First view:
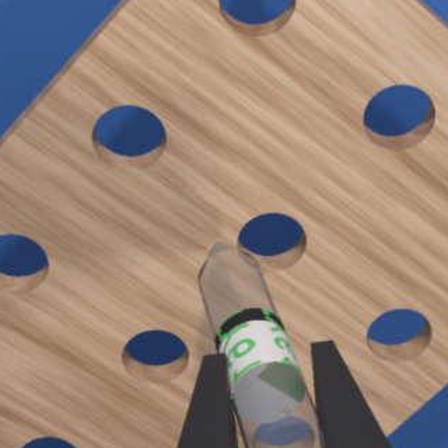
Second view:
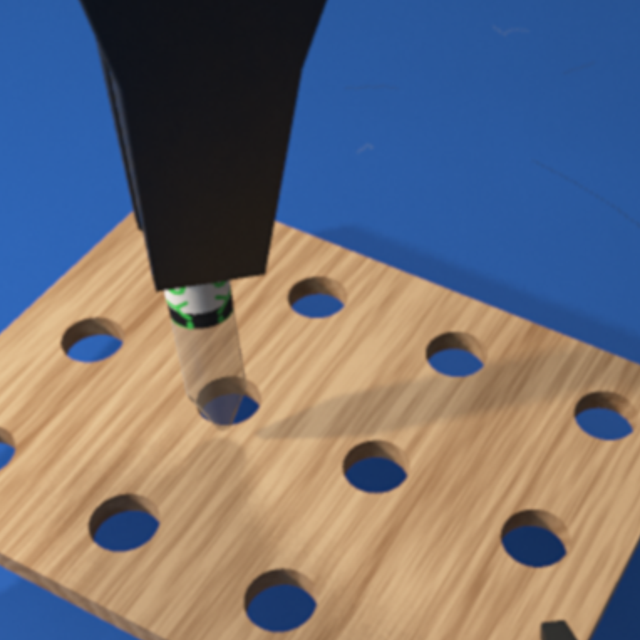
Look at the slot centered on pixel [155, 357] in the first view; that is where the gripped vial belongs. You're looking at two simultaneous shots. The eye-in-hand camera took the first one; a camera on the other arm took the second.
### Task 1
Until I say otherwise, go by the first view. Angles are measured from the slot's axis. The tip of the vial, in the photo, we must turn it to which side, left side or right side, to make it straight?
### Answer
right

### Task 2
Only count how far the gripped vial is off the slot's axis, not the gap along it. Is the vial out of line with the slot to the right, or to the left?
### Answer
right

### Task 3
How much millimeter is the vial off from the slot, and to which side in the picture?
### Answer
10.9 mm to the right

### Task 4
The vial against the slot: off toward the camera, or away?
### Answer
toward the camera

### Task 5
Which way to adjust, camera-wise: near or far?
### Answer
Far.

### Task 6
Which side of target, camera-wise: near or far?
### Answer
Near.
